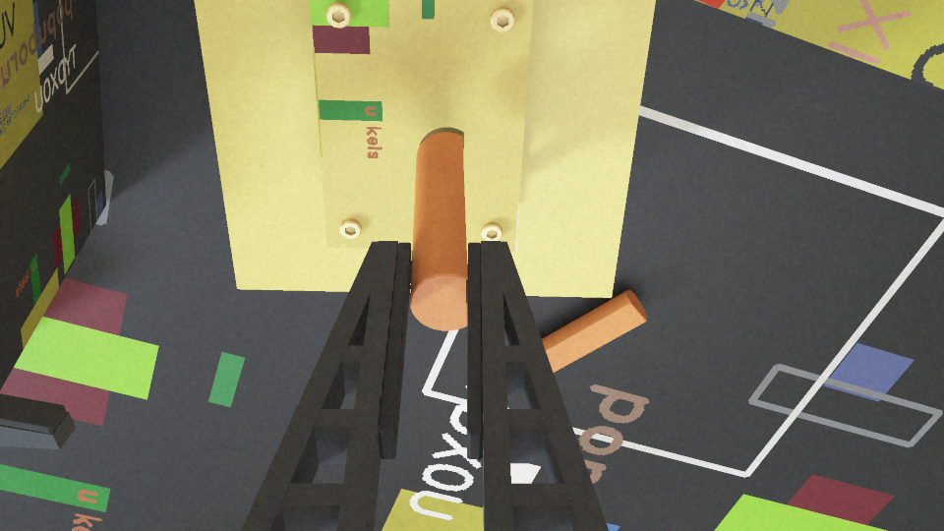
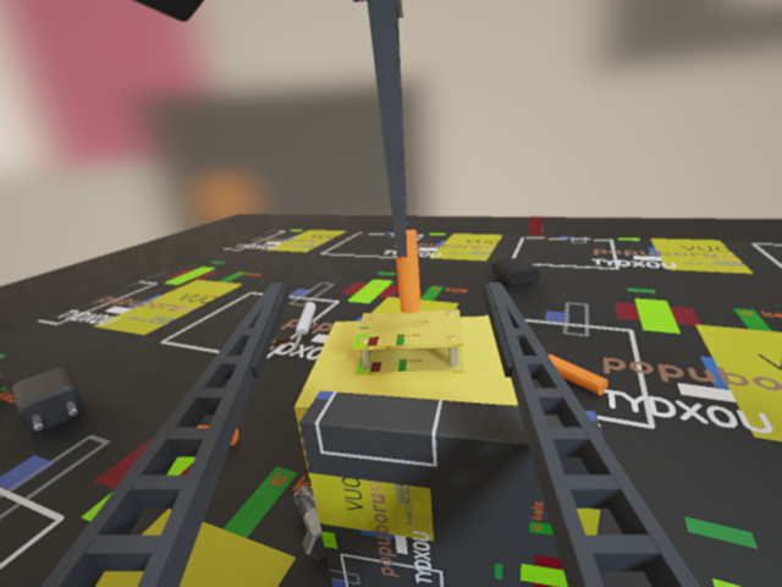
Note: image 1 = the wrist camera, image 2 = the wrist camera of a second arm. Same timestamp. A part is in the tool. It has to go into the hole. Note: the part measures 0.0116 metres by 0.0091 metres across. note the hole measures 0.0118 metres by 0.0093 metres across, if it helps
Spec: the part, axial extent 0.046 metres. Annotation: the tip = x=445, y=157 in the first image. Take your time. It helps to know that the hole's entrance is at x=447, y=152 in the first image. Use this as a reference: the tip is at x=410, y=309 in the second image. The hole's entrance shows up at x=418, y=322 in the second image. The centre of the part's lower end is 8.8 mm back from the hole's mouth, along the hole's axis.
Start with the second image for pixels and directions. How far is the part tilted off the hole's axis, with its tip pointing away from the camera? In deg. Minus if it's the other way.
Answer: -1
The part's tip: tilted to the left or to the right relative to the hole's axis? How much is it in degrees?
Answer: 0°
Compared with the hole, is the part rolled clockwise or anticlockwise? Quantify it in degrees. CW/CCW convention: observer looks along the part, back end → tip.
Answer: 2° anticlockwise
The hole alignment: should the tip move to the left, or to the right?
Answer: right
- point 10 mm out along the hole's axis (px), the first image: x=446, y=178
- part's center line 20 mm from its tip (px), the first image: x=446, y=214
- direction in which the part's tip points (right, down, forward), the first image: [-0.03, -0.60, 0.80]
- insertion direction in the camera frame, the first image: [0.00, -0.59, 0.81]
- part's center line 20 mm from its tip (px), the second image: x=408, y=276
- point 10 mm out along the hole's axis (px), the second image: x=417, y=307
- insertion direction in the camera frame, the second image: [0.07, 0.92, 0.38]
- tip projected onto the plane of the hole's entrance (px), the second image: x=411, y=323
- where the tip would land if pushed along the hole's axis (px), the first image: x=446, y=136
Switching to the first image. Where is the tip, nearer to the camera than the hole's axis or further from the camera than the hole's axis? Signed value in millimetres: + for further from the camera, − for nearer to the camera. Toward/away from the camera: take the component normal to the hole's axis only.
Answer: -3.9
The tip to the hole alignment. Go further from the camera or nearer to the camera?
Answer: further
